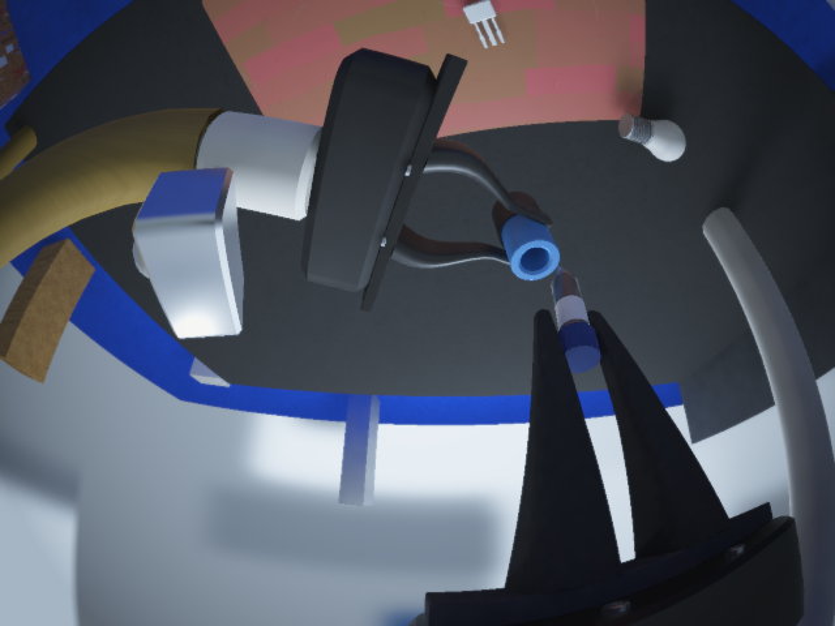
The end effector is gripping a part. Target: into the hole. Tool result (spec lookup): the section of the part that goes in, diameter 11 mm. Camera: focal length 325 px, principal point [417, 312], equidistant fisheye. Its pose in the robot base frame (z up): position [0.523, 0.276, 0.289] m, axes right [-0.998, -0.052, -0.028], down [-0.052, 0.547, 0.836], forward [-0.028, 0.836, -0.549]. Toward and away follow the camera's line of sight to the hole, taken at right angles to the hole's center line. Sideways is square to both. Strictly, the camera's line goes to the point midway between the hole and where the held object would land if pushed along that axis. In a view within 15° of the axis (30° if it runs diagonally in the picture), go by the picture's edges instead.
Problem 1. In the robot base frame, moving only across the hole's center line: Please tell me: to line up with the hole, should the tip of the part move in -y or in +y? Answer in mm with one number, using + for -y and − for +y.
-3.1

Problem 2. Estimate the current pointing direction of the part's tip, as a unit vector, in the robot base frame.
[-0.17, 0.21, -0.96]

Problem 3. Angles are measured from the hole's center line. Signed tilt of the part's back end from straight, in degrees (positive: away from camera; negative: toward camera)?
-8°

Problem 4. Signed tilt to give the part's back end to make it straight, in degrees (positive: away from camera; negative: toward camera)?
+8°

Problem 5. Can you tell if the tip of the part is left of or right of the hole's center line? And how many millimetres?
Right, 8.6 mm

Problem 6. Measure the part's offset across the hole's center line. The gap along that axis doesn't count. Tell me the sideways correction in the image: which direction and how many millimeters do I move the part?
Left, 8.6 mm

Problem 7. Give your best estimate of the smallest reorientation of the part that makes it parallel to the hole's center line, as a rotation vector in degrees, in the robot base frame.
[-2, -10, -2]

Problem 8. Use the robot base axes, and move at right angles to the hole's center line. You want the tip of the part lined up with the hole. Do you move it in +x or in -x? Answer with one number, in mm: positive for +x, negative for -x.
8.4

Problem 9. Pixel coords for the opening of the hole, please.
[535, 261]

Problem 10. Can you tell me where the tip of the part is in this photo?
[560, 269]

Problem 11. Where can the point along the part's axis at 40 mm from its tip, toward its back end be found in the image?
[576, 340]

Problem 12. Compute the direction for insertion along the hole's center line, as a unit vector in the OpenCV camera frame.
[0.02, -0.73, 0.68]

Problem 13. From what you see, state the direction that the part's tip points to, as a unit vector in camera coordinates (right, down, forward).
[0.19, -0.68, 0.71]

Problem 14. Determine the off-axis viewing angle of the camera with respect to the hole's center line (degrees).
41°

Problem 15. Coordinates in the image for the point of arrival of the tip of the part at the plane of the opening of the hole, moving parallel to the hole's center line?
[555, 257]

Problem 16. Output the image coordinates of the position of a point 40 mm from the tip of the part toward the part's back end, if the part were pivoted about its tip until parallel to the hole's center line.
[592, 345]
